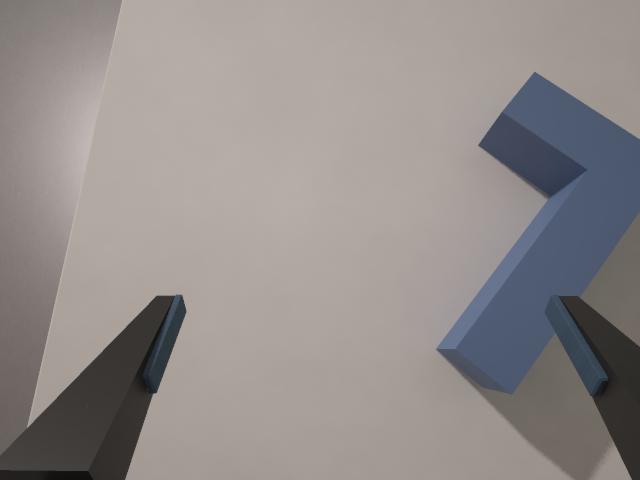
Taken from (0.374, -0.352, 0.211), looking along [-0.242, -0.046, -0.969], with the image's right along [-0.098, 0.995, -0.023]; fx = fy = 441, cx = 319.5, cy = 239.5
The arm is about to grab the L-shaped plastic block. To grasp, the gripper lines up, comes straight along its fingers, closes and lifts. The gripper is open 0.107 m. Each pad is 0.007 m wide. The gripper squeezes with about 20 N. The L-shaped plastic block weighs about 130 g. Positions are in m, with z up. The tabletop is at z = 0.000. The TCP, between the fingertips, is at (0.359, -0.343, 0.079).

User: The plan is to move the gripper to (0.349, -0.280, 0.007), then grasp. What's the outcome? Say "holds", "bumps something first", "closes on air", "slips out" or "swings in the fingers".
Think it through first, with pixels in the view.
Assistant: Open fingertips: (376, 311) and (615, 311)
Their height above the table: 0.007 m
Way in: clear.
The fingers overlap it by 0.041 m from their tips.
Width at the pads: 0.047 m
Once gripped, the pads press on it head-on.
Weight: about 130 g
Center of mass: (548, 225)
The pads can hold that.
Answer: holds

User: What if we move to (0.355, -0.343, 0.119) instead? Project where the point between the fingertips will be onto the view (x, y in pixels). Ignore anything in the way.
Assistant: (379, 264)

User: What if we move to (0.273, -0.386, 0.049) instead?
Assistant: (272, 92)
